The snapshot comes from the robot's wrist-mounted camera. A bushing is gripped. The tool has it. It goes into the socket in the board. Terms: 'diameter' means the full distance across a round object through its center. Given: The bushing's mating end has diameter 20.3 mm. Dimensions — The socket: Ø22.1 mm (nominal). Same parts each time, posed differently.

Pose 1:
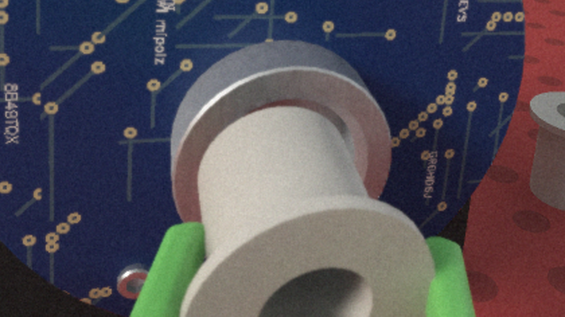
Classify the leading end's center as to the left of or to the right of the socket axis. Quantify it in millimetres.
1.8 mm left
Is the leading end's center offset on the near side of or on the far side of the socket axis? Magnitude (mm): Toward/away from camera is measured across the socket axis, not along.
6.7 mm to the near side
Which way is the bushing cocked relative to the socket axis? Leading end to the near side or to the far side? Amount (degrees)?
6 deg to the near side
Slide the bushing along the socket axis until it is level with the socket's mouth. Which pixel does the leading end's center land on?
(265, 137)
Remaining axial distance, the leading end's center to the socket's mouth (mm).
9.4 mm

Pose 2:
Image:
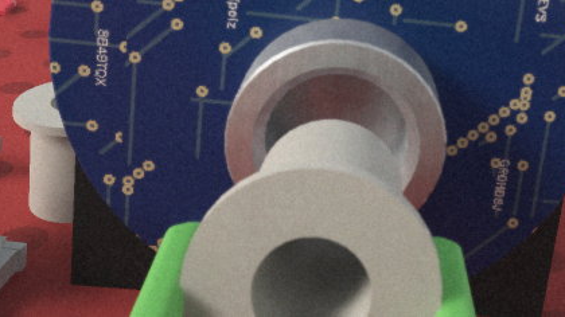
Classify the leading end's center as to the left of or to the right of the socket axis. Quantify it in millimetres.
0.2 mm left
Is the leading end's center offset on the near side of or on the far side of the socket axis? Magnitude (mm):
2.1 mm to the far side
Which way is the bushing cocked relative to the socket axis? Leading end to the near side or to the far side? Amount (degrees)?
5 deg to the far side
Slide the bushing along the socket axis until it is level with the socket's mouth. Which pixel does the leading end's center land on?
(333, 159)
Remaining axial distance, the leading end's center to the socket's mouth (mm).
8.7 mm

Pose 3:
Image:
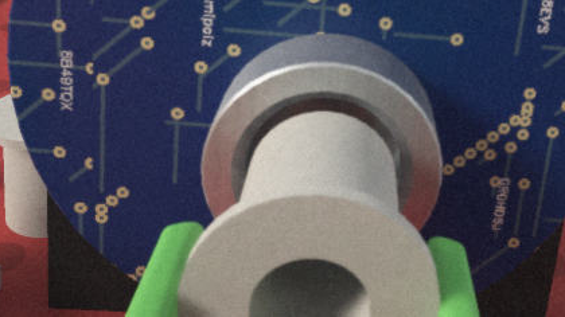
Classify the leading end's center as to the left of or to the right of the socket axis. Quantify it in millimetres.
0.0 mm
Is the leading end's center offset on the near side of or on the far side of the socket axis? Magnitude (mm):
0.0 mm
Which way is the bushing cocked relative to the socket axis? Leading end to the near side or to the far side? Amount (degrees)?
0 deg
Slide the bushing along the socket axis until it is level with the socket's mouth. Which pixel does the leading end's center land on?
(322, 175)
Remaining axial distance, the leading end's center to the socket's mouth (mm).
0.7 mm

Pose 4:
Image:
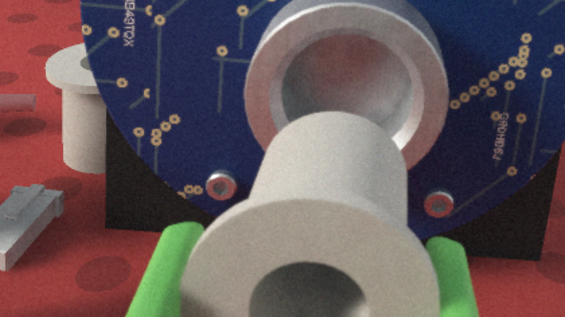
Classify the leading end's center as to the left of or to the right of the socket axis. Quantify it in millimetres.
0.6 mm left
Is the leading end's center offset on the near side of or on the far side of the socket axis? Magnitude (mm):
2.5 mm to the far side
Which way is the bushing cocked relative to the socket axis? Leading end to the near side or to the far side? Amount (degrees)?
1 deg to the near side
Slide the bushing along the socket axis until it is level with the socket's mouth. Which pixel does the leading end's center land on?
(341, 113)
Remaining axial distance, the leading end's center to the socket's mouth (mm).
18.6 mm

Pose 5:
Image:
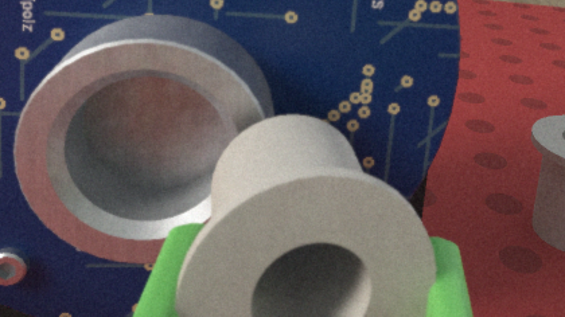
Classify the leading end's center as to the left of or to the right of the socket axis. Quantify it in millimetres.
19.5 mm right
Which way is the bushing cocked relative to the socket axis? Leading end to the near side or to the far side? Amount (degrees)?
4 deg to the far side
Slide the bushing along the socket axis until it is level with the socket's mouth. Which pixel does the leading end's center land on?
(287, 174)
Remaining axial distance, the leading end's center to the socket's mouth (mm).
2.5 mm

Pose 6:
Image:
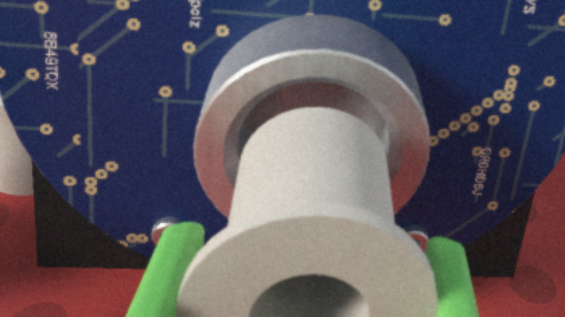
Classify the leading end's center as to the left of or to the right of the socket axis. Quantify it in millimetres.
0.0 mm
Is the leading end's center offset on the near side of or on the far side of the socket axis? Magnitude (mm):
0.3 mm to the near side
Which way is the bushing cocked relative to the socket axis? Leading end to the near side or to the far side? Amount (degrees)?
0 deg
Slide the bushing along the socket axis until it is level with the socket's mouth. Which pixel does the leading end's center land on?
(314, 153)
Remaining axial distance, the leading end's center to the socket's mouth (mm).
3.7 mm

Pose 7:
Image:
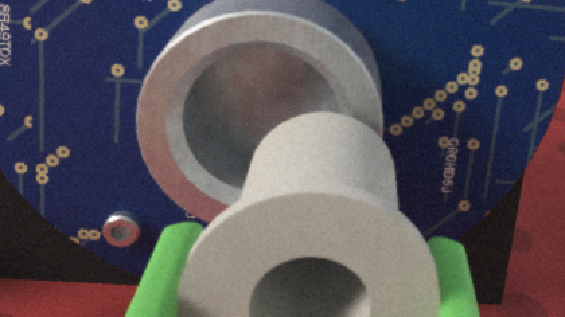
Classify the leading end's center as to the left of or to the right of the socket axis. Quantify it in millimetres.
9.7 mm right
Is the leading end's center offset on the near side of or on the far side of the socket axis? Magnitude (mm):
5.5 mm to the far side
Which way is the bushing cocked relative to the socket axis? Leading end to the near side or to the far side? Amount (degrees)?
0 deg
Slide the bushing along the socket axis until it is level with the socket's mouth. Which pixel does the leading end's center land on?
(323, 174)
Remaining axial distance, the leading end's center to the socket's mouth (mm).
1.2 mm

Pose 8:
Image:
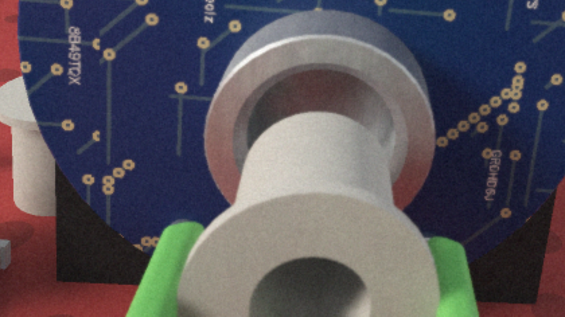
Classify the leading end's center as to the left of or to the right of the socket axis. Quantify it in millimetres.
0.1 mm left
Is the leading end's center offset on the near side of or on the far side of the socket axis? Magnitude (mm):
2.2 mm to the far side
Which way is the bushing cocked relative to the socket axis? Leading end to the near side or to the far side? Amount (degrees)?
1 deg to the far side
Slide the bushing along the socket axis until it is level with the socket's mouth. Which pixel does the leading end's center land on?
(319, 157)
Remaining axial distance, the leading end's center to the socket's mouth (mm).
5.5 mm
